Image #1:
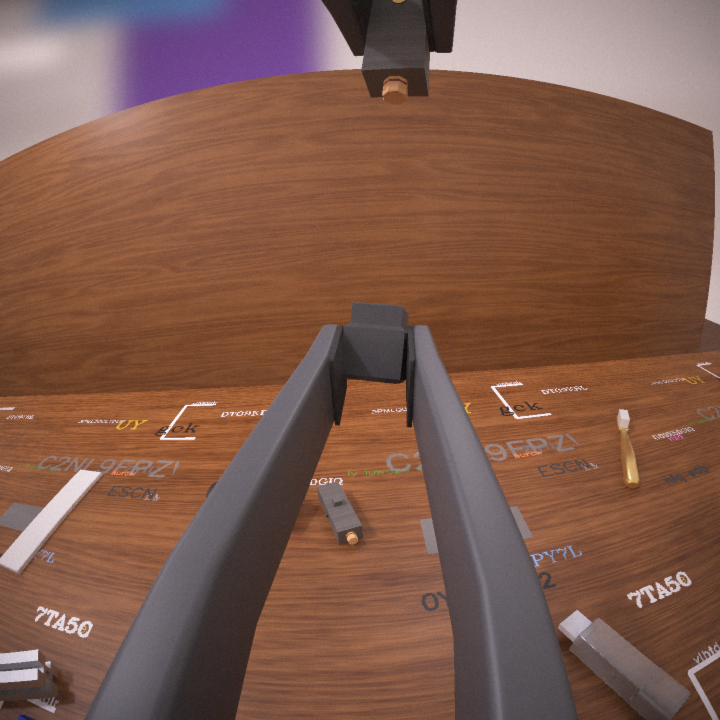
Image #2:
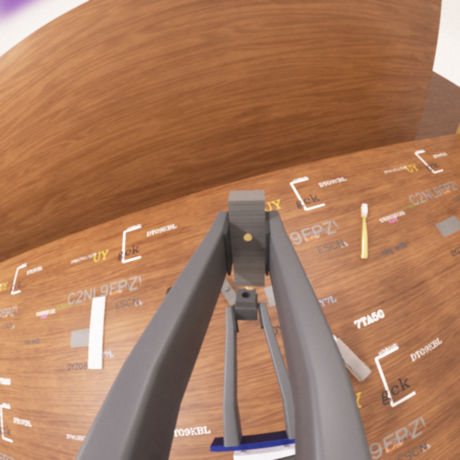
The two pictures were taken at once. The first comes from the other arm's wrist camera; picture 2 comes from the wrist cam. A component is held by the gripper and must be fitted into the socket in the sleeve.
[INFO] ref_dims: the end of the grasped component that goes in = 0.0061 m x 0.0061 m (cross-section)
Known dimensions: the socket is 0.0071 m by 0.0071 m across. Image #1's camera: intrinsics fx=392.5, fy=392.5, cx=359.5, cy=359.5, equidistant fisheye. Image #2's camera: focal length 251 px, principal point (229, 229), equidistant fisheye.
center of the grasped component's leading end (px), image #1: (394, 98)
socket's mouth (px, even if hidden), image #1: (382, 307)
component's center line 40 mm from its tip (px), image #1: (402, 10)
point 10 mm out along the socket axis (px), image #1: (384, 278)
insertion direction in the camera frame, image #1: [-0.10, 0.99, -0.01]
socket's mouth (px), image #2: (246, 294)
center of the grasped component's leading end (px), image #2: (250, 286)
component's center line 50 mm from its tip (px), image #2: (247, 207)
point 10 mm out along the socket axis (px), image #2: (245, 286)
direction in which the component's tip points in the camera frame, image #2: [0.07, 0.86, 0.51]
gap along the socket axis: 50 mm
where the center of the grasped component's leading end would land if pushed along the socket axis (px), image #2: (251, 336)
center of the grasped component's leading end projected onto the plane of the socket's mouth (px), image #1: (377, 278)
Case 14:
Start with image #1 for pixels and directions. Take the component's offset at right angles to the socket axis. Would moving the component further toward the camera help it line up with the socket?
No
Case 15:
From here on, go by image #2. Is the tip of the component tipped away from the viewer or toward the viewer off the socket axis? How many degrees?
0 degrees
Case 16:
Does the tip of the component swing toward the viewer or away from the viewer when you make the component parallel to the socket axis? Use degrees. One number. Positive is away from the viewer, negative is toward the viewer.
0
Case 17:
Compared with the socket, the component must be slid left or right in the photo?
Left
